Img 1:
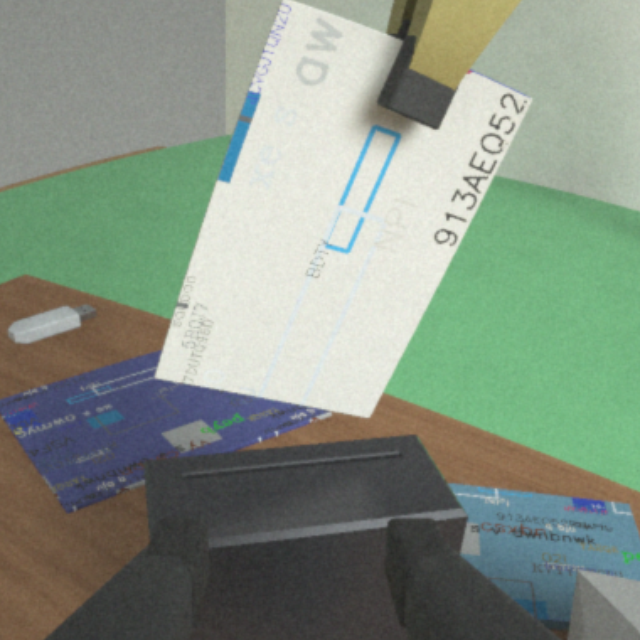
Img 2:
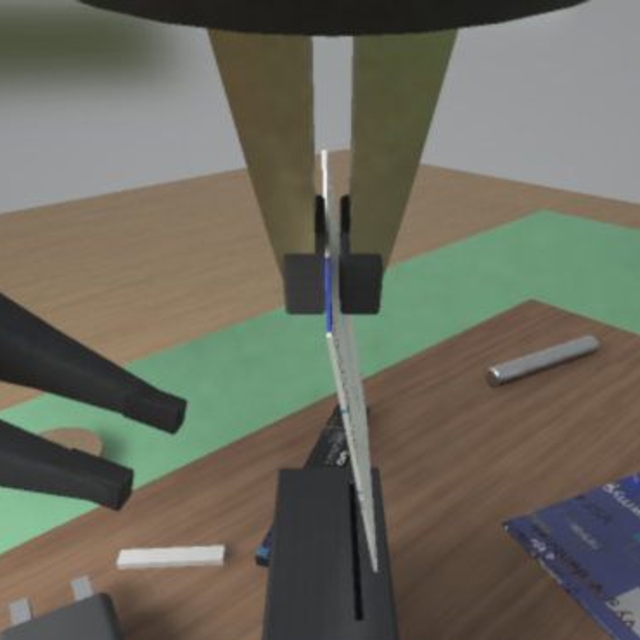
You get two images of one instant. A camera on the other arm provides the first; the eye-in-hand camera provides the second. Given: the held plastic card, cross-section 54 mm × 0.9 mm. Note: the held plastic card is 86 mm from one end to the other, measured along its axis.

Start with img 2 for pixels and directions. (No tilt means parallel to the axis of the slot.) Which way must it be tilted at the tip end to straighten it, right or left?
left
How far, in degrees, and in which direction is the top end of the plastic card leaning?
7° to the left
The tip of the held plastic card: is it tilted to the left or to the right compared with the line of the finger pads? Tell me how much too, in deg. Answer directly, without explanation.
Right, 8°
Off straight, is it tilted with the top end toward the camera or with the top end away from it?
Top toward
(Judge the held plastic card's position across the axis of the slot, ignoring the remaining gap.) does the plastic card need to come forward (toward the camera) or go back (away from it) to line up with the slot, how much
forward, 6.6 mm
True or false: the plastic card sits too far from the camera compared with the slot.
True
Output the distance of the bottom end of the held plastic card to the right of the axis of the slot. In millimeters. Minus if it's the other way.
3.6
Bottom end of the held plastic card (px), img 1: (266, 397)
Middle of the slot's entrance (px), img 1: (294, 464)
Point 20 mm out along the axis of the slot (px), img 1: (296, 393)
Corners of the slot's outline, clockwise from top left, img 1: (184, 474), (397, 452), (399, 456), (185, 478)
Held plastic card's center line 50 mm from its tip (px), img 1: (347, 207)
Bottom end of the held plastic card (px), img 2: (369, 484)
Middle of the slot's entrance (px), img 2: (355, 541)
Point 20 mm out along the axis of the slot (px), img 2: (356, 491)
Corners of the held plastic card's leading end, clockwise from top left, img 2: (363, 415), (366, 415), (377, 566), (373, 566)
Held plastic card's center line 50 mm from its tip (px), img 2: (350, 367)
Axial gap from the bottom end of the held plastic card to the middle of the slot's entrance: 17.1 mm
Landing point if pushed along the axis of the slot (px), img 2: (367, 526)
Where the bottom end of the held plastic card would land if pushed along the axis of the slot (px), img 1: (266, 458)
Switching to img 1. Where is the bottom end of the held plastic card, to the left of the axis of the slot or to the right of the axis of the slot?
Left
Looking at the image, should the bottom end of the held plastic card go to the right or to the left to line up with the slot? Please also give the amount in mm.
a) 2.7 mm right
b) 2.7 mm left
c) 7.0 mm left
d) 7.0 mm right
d
